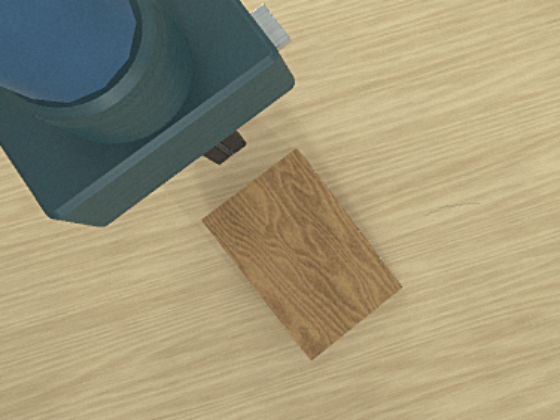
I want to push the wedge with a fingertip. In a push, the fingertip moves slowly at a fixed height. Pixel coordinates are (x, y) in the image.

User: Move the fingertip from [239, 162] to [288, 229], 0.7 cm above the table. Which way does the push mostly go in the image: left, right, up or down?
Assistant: down

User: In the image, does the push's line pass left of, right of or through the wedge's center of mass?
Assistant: Through it

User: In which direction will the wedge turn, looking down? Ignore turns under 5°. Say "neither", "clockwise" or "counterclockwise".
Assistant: neither
